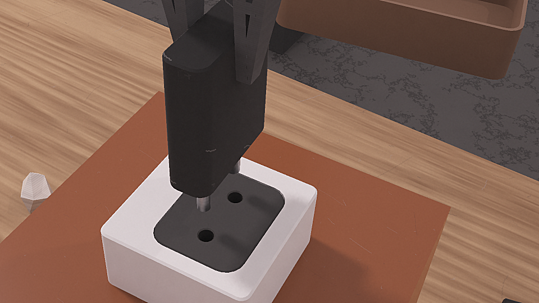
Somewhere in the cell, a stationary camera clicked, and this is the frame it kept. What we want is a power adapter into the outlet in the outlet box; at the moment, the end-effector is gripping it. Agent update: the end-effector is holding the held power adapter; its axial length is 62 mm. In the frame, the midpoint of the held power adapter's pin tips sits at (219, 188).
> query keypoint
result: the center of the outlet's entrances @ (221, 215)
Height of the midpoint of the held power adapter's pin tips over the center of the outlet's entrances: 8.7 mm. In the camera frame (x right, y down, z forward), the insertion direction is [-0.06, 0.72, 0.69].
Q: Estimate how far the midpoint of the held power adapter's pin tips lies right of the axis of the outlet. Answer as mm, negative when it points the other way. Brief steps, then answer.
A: Tip at (219, 188), outlet at (221, 215)
Gap along the axis ≈ 8.7 mm
Pushed straight in, it lands at (218, 206)
Its miss has a component of 2.7 px left
Scale that way ≈ 3.05 px/mm
Offset = 2.7 / 3.05 = 0.9 mm
Answer: -0.9
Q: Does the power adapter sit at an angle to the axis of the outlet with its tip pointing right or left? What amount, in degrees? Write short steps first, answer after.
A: Tip at (219, 188)
50 mm back along its center line: (219, 63)
If it were straight, that would be at (221, 64)
The difference has a component of 2.4 px left
At about 3.65 px/mm, that's 2.4 / 3.65 = 0.7 mm
Its tail end leans asin(0.7 / 50) = 1° that way, so its tip points right
Answer: 1 deg right
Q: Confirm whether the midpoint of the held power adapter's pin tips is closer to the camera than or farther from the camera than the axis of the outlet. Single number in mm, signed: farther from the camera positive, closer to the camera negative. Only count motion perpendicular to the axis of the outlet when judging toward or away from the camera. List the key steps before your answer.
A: Tip at (219, 188), outlet at (221, 215)
Gap along the axis ≈ 8.7 mm
Pushed straight in, it lands at (218, 206)
Its miss has a component of 8.8 px farther from the camera
Scale that way ≈ 2.3 px/mm
Offset = 8.8 / 2.3 = 3.8 mm
Answer: +3.8
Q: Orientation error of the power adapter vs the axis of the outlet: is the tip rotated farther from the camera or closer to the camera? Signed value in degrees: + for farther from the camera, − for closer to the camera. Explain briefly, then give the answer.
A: Tip at (219, 188)
50 mm back along its center line: (219, 63)
If it were straight, that would be at (221, 64)
The difference has a component of 1.0 px farther from the camera
At about 2.21 px/mm, that's 1.0 / 2.21 = 0.5 mm
Its tail end leans asin(0.5 / 50) = 1° that way, so its tip points closer to the camera
Answer: -1
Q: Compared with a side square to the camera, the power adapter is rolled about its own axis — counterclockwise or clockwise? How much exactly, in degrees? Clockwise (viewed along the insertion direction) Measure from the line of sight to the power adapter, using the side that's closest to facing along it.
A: 30 deg clockwise
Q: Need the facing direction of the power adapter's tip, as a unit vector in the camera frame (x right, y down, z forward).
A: [-0.05, 0.73, 0.68]
